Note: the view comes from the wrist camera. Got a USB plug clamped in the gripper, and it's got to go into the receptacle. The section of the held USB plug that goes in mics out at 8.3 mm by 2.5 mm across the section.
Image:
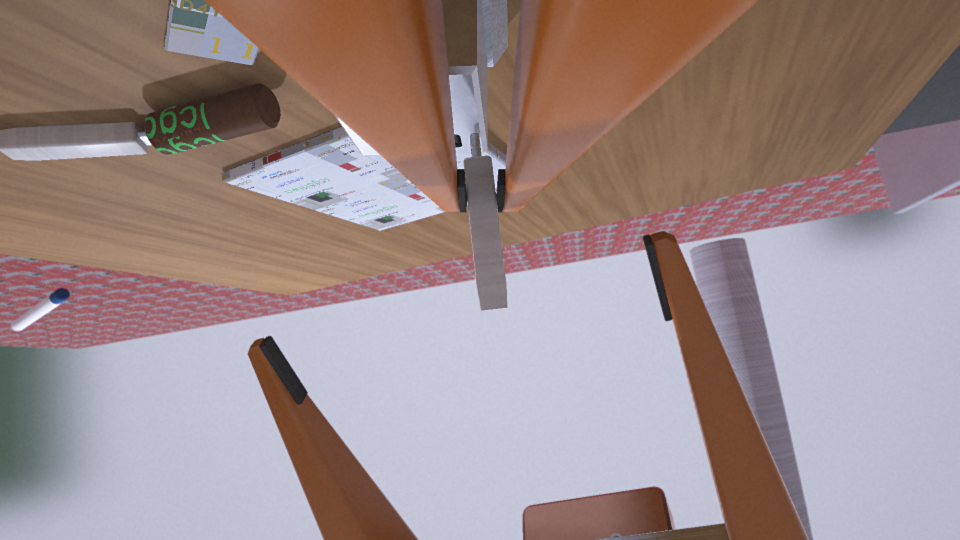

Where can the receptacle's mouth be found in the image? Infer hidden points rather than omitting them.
[455, 141]
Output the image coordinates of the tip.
[474, 138]
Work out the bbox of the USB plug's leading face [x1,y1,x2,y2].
[469, 132, 479, 145]
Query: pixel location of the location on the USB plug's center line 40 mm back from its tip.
[491, 285]
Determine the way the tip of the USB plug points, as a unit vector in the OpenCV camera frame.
[-0.11, -0.98, 0.18]
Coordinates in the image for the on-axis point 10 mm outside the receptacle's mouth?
[455, 175]
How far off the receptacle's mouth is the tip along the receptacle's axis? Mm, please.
1.5 mm
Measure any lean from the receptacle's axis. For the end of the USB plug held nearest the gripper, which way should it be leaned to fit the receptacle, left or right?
left
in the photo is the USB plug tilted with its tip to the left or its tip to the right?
left
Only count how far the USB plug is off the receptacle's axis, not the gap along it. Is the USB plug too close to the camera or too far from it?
Too close
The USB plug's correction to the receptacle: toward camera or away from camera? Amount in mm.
Away from camera, 5.0 mm.
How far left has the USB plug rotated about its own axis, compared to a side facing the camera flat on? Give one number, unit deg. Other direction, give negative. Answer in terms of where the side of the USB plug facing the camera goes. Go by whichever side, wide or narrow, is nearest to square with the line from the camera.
-1.9
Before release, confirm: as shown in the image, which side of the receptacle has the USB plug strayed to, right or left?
Right
